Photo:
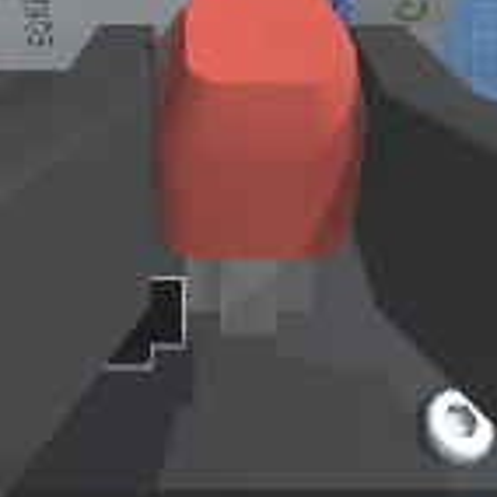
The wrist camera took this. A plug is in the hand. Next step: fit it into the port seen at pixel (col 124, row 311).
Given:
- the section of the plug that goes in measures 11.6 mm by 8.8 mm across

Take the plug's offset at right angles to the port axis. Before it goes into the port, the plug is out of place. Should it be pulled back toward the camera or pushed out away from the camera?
Pushed out
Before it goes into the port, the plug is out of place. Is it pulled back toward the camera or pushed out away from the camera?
Pulled back
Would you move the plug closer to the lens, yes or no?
No
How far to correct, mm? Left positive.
12 mm
